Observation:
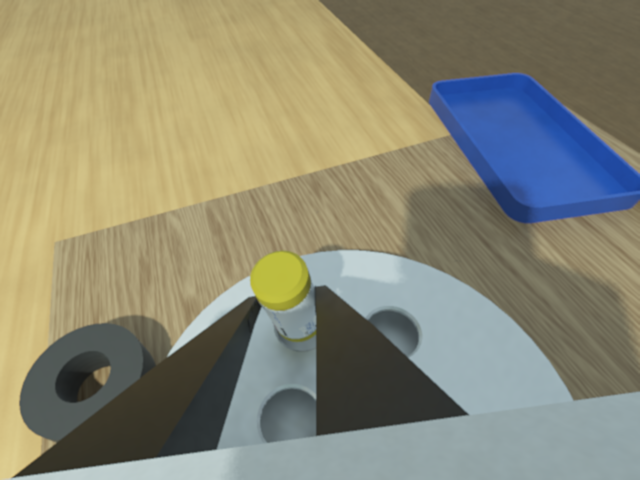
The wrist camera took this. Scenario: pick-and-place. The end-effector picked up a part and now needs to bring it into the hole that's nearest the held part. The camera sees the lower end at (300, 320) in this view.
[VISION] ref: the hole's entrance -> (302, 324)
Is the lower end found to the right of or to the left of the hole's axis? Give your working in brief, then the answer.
Lower end at (300, 320), hole at (302, 324)
Gap along the axis ≈ 4.2 mm
Pushed straight in, it lands at (300, 324)
Its miss has a component of 2.1 px left
Scale that way ≈ 2.1 px/mm
Offset = 2.1 / 2.1 = 1.0 mm
Final answer: left

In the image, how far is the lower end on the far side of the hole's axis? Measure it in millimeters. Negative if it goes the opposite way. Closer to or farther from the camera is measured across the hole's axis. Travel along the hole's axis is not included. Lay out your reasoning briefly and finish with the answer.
Lower end at (300, 320), hole at (302, 324)
Gap along the axis ≈ 4.2 mm
Pushed straight in, it lands at (300, 324)
Its miss has a component of 0.3 px to the near side
Scale that way ≈ 1.9 px/mm
Offset = 0.3 / 1.9 = 0.2 mm
Final answer: -0.2

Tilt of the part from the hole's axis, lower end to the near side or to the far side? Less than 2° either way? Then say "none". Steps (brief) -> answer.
Lower end at (300, 320)
30 mm back along its center line: (286, 291)
If it were straight, that would be at (297, 285)
The difference has a component of 4.6 px to the near side
At about 2.09 px/mm, that's 4.6 / 2.09 = 2.2 mm
Its upper end leans asin(2.2 / 30) = 4° that way, so its lower end points to the far side
Final answer: far side
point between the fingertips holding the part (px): (288, 295)
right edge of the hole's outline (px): (329, 321)
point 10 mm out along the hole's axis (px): (301, 313)
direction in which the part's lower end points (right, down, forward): [0.17, 0.55, 0.82]
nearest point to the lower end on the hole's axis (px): (302, 319)
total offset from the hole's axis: 1.0 mm
